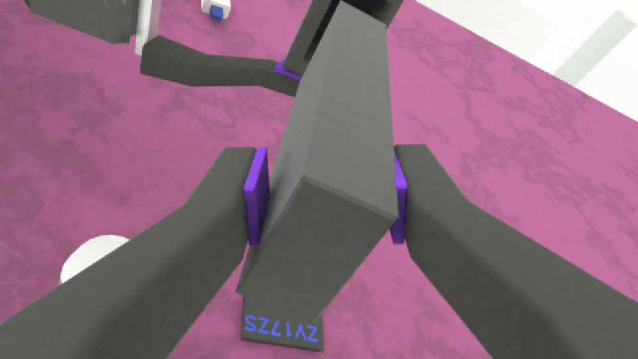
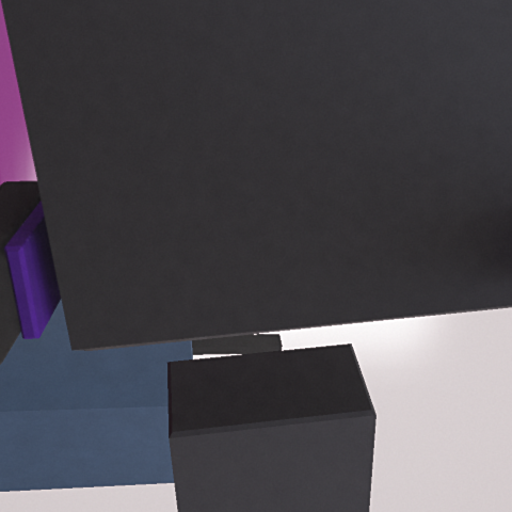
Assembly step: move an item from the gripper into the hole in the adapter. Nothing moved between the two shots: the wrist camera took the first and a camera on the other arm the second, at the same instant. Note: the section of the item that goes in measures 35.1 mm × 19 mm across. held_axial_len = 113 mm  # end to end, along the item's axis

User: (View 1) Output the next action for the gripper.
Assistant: It's lined up and straight, so guide it straight in.

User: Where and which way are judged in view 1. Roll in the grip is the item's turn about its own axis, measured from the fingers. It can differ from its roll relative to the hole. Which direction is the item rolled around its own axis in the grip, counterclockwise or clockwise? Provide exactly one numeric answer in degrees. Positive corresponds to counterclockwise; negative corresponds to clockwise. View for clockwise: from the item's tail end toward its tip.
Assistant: -27

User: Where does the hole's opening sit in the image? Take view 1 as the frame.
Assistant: (345, 33)

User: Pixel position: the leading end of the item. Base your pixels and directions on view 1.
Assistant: (341, 52)

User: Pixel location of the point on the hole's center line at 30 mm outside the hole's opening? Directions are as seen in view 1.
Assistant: (341, 58)

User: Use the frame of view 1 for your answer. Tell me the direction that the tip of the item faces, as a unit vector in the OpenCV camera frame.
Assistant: [0.09, -0.58, 0.81]

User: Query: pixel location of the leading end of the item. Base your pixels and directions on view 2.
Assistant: (267, 384)

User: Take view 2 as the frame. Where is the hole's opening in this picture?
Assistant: (262, 268)

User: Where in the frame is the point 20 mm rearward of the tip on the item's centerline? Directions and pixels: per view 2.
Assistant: (269, 463)

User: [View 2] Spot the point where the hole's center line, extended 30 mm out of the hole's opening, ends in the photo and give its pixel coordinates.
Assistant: (267, 405)

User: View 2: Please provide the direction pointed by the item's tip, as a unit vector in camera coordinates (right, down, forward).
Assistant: [-0.01, -0.86, -0.51]

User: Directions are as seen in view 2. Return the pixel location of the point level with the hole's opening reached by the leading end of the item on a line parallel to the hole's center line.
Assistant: (263, 270)

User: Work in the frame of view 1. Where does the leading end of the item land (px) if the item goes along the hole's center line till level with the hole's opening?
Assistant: (344, 32)

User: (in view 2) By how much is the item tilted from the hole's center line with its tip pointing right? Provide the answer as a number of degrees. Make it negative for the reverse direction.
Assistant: 0
